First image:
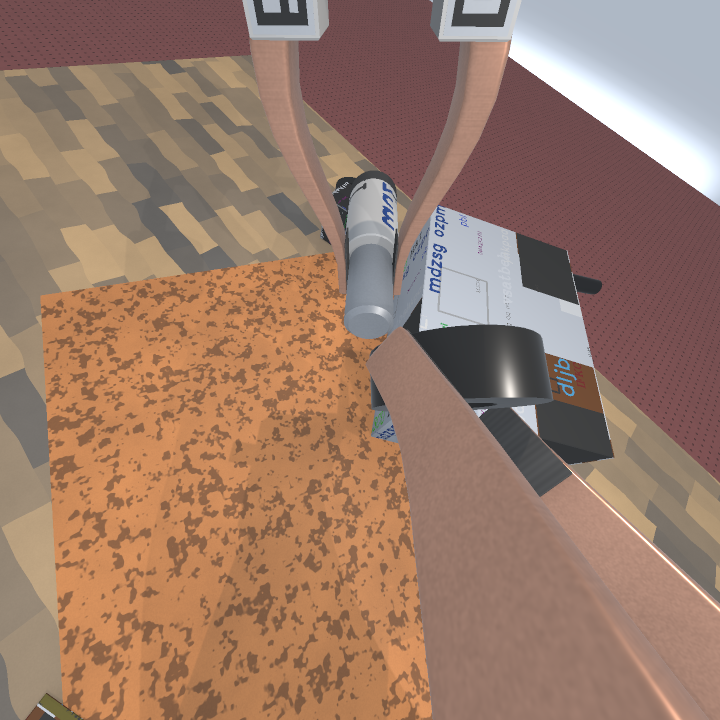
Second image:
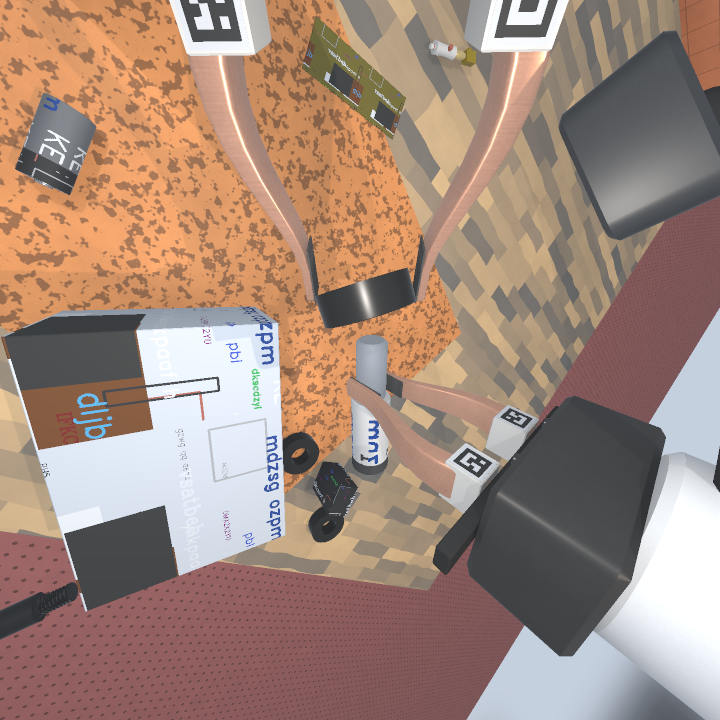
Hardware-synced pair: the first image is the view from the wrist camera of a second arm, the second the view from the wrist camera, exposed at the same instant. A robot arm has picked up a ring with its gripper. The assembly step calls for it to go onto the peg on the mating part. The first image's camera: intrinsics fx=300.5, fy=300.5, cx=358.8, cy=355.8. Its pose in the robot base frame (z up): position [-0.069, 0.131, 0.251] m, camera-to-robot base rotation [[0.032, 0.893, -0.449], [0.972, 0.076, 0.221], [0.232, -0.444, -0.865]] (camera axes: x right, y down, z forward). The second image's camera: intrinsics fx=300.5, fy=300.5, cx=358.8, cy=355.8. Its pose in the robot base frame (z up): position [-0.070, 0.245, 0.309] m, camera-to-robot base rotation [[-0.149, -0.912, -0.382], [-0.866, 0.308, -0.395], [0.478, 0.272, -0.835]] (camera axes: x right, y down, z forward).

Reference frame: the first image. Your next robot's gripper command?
Tilt the ring's rear end 21.0° towards the camera, pivoting on its leading end. Shift the ring 26.6 mm left and 18.3 mm away from the camera. Then guide it straight on.
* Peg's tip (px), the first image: (368, 326)
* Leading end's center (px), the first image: (449, 351)
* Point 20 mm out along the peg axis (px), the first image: (367, 368)
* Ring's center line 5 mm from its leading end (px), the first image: (451, 368)
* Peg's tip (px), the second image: (371, 339)
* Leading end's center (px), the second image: (370, 313)
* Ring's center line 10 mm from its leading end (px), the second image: (364, 294)
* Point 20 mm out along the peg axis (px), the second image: (372, 308)
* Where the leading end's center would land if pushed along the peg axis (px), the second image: (369, 362)
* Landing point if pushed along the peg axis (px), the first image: (439, 287)
